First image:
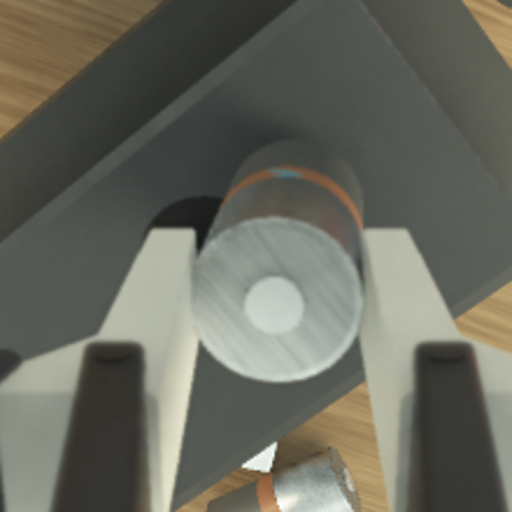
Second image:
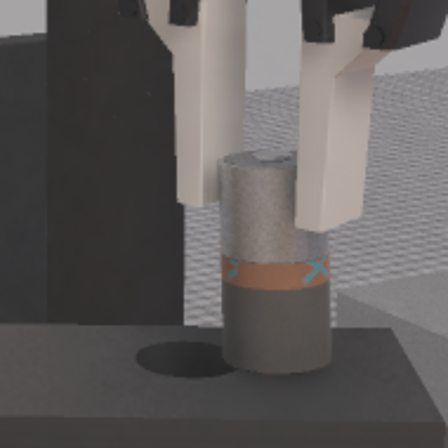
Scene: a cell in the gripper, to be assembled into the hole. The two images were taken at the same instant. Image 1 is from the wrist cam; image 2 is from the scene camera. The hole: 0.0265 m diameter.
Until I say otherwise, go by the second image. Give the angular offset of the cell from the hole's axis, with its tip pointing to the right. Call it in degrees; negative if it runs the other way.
2.2

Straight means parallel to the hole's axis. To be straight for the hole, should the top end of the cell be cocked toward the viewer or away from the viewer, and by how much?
Toward the viewer, 3.1°

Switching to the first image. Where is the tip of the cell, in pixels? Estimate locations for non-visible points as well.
[295, 204]

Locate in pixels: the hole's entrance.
[205, 259]

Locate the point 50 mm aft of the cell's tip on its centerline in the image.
[275, 303]

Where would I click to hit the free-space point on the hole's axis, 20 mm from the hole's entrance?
[196, 299]

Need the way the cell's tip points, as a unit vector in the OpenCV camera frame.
[0.07, -0.34, 0.94]

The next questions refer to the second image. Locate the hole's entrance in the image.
[188, 359]

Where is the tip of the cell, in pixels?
[277, 359]

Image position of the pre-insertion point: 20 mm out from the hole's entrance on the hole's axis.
[189, 281]

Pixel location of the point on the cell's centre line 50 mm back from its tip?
[272, 158]

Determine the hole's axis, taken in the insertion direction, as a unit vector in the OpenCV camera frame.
[0.02, 0.98, 0.18]

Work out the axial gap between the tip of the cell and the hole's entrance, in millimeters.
0.9 mm

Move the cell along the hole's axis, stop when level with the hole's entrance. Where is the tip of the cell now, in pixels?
[276, 362]

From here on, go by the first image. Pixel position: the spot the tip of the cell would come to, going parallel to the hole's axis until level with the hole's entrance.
[295, 203]
